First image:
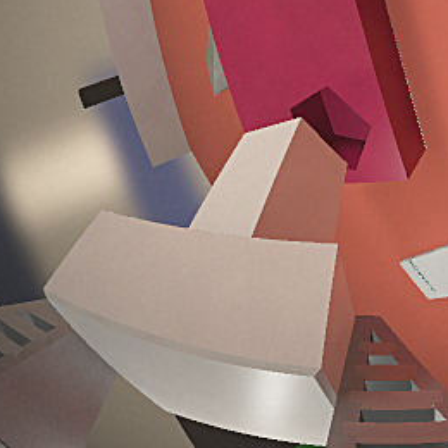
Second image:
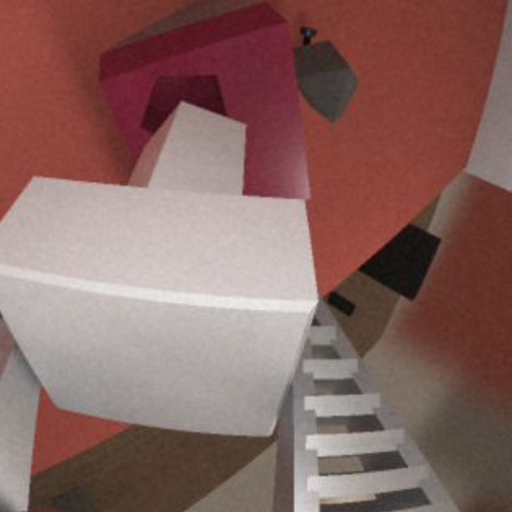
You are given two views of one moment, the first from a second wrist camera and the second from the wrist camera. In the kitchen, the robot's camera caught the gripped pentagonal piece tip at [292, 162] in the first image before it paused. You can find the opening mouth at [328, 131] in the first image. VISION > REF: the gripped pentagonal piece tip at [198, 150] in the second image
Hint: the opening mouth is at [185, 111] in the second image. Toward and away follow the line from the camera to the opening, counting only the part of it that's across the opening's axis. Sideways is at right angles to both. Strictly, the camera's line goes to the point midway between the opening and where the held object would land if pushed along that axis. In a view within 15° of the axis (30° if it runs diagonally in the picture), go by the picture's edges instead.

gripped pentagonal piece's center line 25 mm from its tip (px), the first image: [271, 218]
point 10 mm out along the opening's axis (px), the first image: [314, 143]
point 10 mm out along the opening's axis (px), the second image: [190, 126]
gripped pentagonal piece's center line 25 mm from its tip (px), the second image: [187, 200]
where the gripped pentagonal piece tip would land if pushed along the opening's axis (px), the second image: [185, 110]
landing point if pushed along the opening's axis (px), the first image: [329, 131]
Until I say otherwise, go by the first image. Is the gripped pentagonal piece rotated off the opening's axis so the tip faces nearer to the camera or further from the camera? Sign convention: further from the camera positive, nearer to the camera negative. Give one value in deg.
10
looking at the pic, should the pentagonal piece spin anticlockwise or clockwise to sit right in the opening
anticlockwise
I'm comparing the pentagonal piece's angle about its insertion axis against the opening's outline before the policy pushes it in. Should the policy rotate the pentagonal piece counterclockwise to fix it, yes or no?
Yes.
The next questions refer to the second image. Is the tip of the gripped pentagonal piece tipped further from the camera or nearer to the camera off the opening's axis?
further
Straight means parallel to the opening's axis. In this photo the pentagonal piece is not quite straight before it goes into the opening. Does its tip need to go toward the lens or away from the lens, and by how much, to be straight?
Toward the lens, 11°
